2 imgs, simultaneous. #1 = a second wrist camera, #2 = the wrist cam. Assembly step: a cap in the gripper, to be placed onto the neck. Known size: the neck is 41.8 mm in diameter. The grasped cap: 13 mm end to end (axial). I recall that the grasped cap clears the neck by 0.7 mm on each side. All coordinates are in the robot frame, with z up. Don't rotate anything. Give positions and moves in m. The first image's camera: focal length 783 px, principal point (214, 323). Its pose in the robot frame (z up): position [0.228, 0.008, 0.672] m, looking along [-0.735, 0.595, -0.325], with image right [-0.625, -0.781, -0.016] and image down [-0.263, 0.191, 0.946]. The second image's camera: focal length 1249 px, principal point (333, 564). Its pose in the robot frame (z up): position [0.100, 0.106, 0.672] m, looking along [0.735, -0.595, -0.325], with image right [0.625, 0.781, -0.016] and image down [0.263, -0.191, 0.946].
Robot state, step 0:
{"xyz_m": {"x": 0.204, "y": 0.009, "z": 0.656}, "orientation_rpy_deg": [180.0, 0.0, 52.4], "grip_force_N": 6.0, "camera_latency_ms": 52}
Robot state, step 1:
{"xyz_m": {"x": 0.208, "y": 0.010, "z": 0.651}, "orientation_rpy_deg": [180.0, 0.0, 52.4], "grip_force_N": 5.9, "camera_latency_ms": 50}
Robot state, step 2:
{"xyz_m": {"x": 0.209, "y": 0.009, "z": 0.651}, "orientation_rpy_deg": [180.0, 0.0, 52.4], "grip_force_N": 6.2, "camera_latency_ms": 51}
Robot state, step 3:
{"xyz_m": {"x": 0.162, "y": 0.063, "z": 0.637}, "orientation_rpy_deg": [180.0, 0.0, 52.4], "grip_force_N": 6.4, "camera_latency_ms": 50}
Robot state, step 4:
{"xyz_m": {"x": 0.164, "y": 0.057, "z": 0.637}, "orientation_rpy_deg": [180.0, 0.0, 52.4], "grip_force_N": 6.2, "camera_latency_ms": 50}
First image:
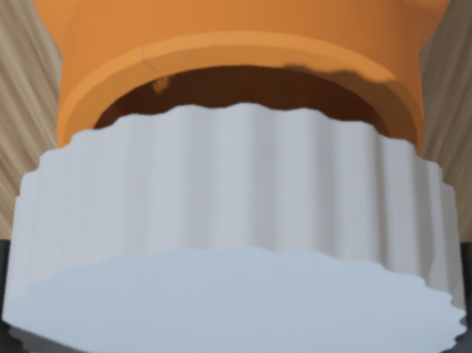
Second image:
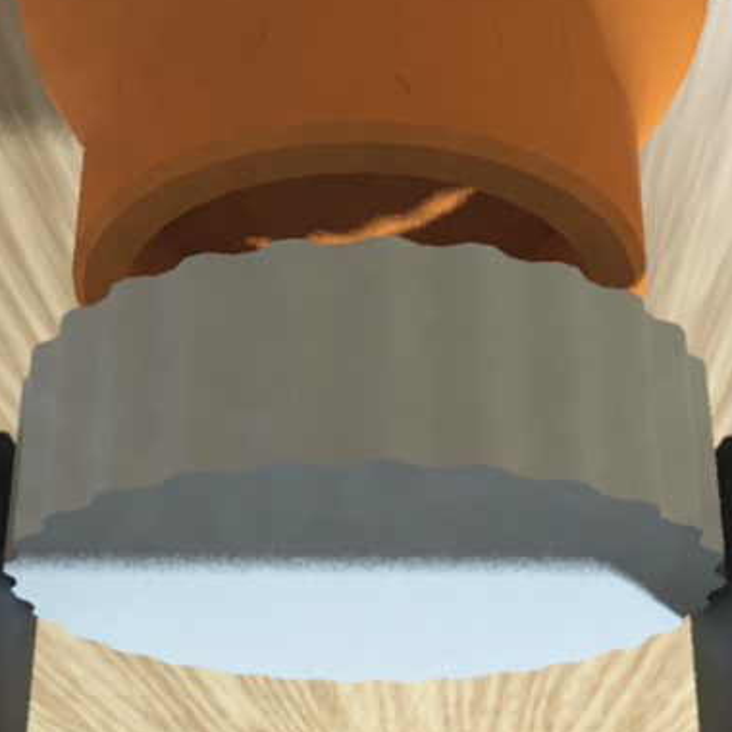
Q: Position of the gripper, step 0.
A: {"x": 0.204, "y": 0.009, "z": 0.656}
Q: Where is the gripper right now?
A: {"x": 0.164, "y": 0.057, "z": 0.637}
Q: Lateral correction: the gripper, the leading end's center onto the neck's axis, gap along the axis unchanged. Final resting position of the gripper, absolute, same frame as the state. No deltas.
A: {"x": 0.164, "y": 0.057, "z": 0.637}
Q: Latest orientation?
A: [180.0, 0.0, 52.4]
